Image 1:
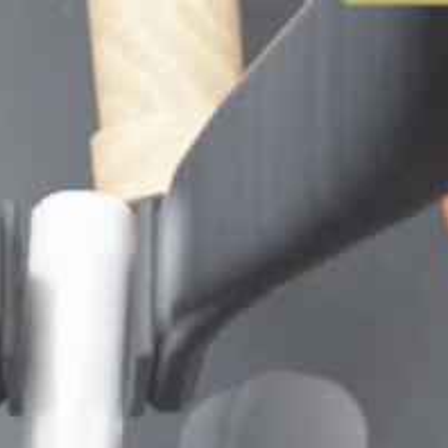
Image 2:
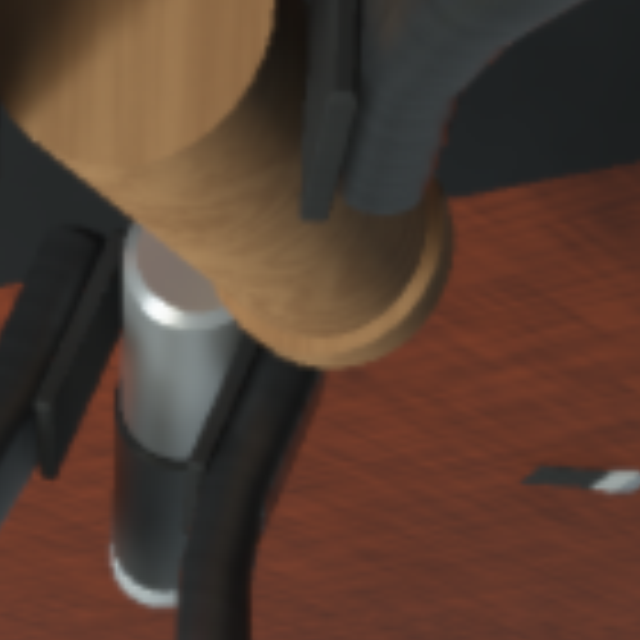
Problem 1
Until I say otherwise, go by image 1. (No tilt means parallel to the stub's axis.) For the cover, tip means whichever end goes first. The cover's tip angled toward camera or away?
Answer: away

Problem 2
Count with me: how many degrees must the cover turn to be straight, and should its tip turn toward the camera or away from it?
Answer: 14 degrees, toward the camera.

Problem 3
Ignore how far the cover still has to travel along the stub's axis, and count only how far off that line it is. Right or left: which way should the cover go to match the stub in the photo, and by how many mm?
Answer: Left, 11.2 mm

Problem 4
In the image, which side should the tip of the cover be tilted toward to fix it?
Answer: Left

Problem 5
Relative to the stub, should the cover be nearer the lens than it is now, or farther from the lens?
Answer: Nearer

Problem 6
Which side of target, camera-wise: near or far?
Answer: Far.
